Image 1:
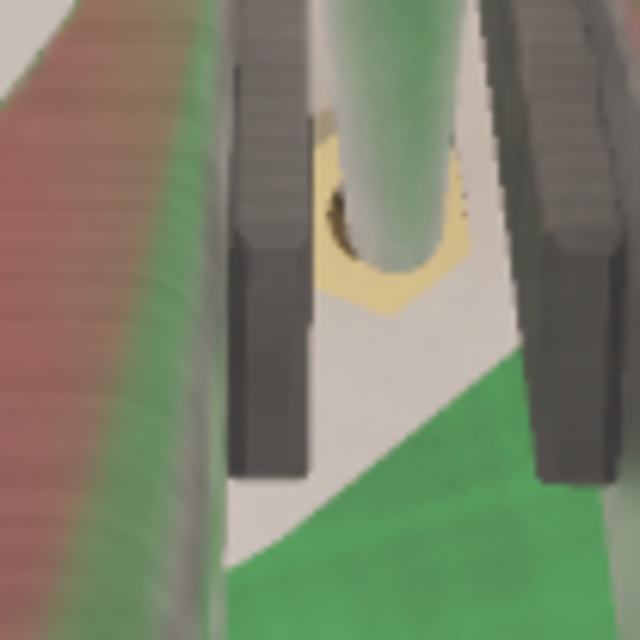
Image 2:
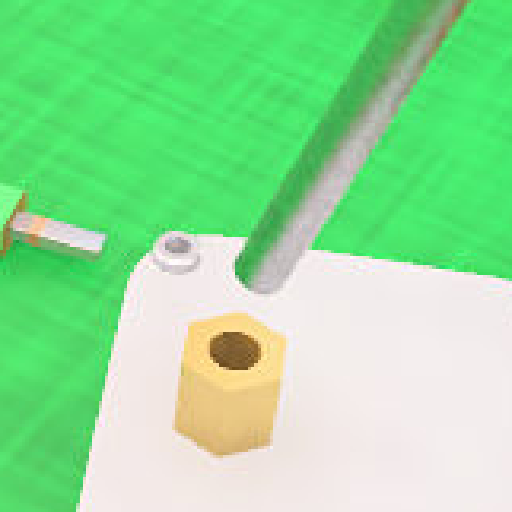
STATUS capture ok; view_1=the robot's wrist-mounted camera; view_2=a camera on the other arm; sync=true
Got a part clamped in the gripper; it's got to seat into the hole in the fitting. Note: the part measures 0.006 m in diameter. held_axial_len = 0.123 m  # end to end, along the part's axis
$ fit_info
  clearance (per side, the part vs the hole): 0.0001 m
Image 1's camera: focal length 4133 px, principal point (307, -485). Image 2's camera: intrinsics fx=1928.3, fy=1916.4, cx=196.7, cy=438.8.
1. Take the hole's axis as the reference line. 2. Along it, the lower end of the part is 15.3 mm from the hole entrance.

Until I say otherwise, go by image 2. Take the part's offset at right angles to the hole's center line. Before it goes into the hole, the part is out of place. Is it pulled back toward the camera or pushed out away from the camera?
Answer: Pulled back
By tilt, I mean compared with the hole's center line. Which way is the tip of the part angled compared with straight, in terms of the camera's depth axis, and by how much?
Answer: Away from the camera, 11°
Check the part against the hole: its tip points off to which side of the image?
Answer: Left
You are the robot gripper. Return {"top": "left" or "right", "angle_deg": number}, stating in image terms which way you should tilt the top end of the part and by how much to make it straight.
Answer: {"top": "left", "angle_deg": 14}
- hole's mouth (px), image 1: (375, 216)
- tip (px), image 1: (395, 224)
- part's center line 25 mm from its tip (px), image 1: (395, 176)
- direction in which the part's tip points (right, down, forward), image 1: [0.02, 0.27, 0.96]
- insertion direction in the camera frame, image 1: [0.01, -0.04, 1.00]
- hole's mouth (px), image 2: (234, 350)
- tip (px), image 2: (259, 271)
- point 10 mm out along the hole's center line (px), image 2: (244, 288)
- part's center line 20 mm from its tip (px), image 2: (326, 165)
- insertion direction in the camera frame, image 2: [-0.09, 0.66, 0.74]
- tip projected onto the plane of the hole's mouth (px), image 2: (244, 367)
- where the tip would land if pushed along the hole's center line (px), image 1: (391, 175)
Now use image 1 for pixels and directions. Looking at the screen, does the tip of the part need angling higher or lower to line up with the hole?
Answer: Higher
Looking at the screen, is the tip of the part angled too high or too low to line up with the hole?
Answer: Too low
